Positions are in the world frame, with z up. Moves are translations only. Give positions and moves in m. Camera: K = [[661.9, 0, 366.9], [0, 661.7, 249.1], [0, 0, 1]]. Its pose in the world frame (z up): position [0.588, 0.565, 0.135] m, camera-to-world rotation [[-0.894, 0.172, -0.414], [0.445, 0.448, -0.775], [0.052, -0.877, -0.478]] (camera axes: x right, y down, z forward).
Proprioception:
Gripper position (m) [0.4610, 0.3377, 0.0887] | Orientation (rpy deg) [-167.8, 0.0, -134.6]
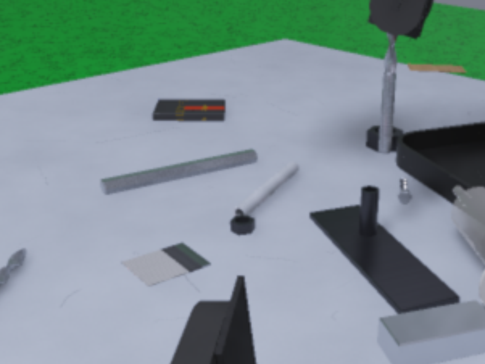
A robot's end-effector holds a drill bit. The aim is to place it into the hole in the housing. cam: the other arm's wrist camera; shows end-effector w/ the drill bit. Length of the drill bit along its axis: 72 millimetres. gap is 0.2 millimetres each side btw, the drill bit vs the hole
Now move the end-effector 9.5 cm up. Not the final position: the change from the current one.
[0.0000, 0.0000, 0.0950]
